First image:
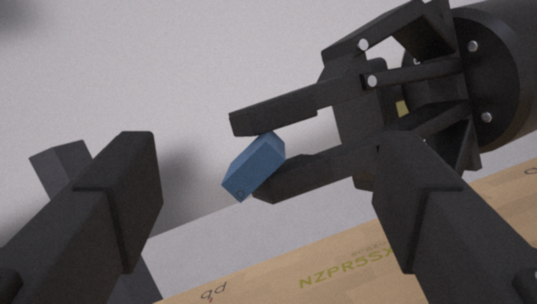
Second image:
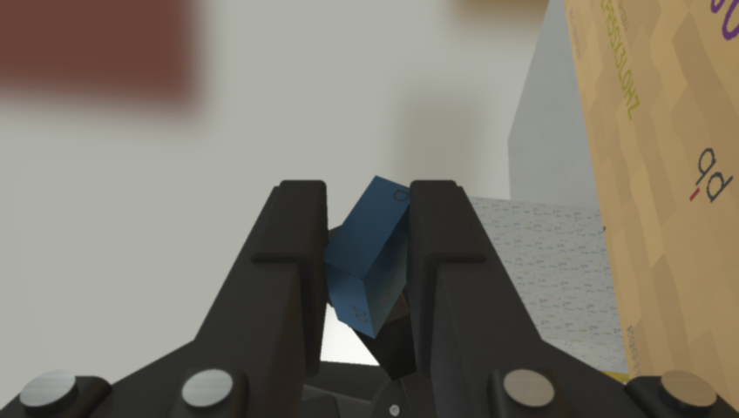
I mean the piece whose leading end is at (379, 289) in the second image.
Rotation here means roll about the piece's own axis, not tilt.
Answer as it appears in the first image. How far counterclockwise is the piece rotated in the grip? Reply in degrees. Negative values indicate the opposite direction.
29

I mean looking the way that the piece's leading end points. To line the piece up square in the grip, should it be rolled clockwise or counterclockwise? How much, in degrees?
29° counterclockwise

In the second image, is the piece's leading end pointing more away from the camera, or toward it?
Away
